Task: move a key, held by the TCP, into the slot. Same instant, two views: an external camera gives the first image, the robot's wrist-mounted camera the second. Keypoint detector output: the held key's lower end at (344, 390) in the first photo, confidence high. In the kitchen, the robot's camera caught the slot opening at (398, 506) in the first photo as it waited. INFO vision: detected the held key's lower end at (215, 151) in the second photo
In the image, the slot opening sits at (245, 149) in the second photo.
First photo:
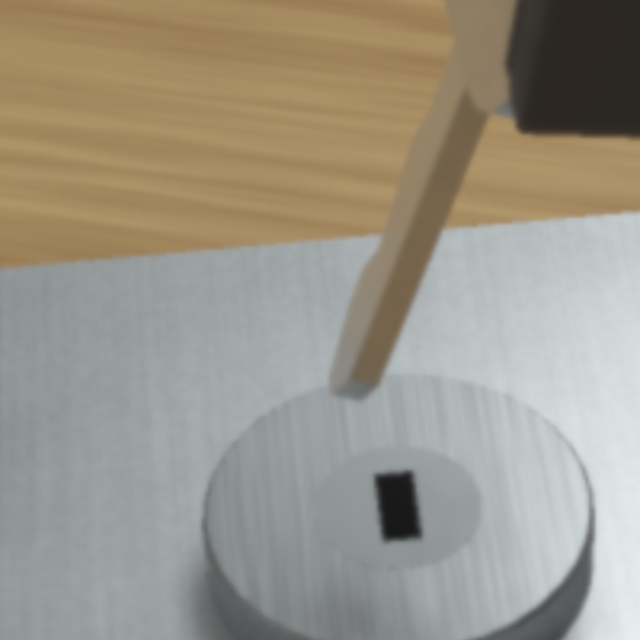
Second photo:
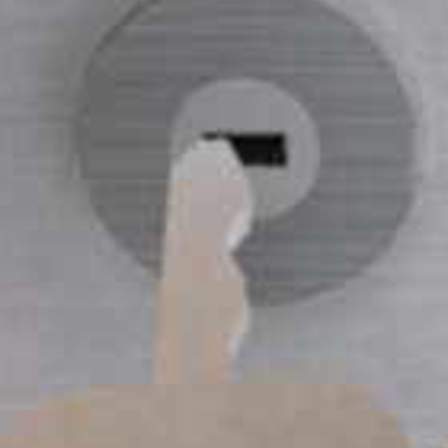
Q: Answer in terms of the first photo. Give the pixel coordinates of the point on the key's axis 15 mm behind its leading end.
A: (416, 211)
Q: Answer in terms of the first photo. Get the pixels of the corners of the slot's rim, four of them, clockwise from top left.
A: (373, 474), (413, 470), (423, 539), (382, 542)
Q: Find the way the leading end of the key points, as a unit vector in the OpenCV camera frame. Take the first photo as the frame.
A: [-0.33, 0.74, 0.58]
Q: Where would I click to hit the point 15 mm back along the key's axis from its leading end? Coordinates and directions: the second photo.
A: (208, 280)
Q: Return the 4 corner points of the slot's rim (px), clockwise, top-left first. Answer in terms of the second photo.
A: (202, 132), (286, 132), (288, 167), (204, 166)
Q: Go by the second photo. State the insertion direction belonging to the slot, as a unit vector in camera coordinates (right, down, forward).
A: [0.00, -0.35, 0.94]
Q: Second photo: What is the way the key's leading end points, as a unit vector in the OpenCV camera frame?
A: [-0.12, -0.67, 0.74]
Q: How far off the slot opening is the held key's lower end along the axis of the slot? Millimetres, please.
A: 12 mm
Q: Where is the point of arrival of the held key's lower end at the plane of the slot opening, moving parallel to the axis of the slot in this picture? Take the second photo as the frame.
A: (244, 110)
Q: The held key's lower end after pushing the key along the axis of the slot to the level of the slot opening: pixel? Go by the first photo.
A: (352, 509)
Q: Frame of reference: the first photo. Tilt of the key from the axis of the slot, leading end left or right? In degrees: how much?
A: 21 deg left
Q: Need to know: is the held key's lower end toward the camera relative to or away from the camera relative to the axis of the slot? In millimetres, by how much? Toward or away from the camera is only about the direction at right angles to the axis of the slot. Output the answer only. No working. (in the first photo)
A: 0 mm
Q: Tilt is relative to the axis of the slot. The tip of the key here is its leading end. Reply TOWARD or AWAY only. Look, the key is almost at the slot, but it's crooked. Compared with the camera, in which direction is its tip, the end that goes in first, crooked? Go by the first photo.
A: TOWARD
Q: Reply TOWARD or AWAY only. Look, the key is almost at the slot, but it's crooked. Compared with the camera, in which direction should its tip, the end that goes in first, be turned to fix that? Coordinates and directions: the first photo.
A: AWAY
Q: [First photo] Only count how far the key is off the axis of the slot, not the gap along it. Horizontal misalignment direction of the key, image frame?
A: left
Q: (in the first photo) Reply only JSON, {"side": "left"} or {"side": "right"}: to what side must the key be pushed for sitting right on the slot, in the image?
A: {"side": "right"}
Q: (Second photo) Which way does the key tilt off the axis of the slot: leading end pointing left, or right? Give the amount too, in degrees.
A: 7 deg left
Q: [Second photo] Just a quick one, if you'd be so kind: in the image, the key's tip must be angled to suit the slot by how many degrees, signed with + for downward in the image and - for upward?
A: +21°
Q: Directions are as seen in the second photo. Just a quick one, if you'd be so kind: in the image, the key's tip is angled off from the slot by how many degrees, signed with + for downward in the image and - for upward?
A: -21°
